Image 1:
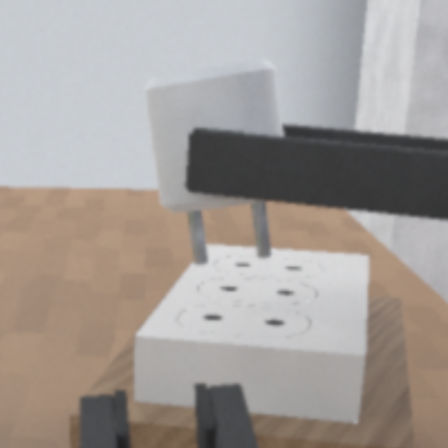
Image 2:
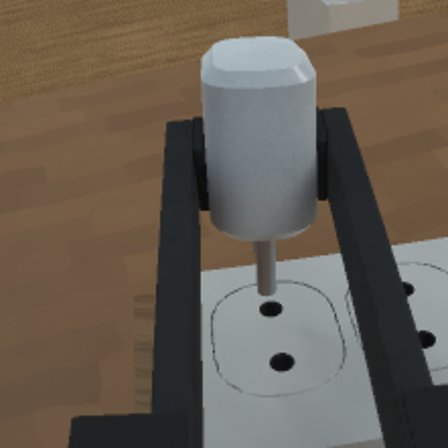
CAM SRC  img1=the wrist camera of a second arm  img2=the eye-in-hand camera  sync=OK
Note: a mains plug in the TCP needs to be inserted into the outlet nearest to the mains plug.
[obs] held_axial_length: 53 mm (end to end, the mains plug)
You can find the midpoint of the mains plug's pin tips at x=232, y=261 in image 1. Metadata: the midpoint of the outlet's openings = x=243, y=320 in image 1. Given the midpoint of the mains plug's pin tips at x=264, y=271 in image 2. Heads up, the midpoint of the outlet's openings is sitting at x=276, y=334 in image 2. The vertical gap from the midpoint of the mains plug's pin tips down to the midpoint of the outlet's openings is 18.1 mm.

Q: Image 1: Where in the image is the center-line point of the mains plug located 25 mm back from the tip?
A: x=221, y=174

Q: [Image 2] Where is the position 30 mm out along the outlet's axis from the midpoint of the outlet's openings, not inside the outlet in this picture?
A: x=270, y=242

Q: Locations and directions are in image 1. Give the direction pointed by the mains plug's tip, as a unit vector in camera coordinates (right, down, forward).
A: [0.15, 0.94, 0.31]

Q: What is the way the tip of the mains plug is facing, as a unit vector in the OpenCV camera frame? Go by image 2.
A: [0.04, 0.94, 0.35]

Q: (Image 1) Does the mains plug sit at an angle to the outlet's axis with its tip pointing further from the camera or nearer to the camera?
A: Nearer

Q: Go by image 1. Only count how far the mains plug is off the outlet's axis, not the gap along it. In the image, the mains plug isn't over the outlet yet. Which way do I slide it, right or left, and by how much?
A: Right, 4.2 mm

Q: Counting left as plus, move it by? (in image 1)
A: -4.2 mm

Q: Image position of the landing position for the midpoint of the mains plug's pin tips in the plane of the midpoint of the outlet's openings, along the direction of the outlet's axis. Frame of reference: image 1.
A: x=229, y=320

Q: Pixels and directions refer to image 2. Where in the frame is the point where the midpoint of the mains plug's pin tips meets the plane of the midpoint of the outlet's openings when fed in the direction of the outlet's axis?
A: x=267, y=324

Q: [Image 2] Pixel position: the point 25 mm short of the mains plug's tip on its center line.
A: x=260, y=175

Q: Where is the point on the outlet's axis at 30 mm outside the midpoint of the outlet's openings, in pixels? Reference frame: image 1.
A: x=249, y=220

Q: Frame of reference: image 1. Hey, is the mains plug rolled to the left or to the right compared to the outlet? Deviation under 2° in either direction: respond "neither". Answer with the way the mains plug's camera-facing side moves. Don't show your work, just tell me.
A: Left

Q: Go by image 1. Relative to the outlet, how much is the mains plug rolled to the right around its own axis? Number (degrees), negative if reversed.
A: -4

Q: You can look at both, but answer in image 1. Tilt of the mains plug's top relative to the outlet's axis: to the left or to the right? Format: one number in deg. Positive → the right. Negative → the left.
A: -10

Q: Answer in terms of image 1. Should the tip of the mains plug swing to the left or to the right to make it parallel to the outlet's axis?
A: Left
